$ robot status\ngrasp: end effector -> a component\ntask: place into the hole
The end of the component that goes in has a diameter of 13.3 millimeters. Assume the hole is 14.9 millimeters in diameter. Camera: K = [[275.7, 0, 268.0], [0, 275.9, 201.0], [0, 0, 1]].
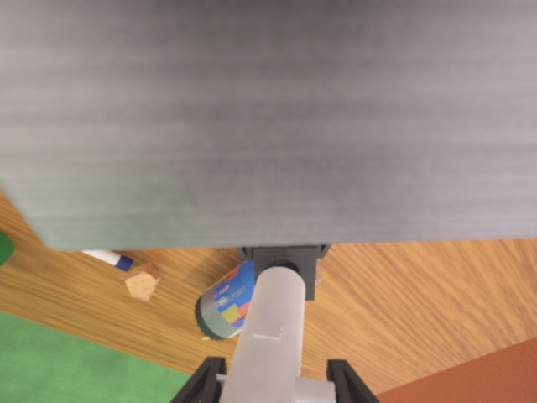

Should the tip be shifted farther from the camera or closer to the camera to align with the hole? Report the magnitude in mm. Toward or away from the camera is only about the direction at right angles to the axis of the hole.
3 mm farther
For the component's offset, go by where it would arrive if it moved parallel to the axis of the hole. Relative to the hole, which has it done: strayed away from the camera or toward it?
toward
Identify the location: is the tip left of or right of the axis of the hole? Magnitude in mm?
0 mm
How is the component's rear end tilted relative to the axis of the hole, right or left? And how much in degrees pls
11° left
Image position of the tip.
x=282, y=275
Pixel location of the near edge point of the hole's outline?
x=279, y=260
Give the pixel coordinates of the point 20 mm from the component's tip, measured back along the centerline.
x=276, y=312
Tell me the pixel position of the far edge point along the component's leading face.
x=284, y=286
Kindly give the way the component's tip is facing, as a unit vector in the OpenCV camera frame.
[0.16, -0.38, 0.91]
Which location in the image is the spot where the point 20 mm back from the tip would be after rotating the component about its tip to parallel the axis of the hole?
x=287, y=312
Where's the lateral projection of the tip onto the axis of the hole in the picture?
x=282, y=280
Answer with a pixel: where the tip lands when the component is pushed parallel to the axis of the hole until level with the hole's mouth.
x=282, y=270
